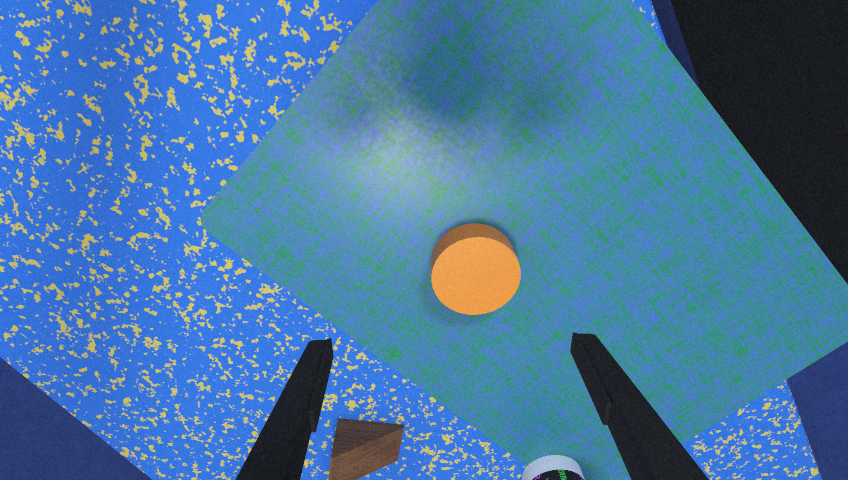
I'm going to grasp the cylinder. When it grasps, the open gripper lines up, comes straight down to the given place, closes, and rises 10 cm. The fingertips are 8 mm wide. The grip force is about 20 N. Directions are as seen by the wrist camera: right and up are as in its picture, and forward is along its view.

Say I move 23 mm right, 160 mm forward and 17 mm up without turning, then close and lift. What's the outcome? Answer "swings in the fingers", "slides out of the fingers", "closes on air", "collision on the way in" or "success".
success
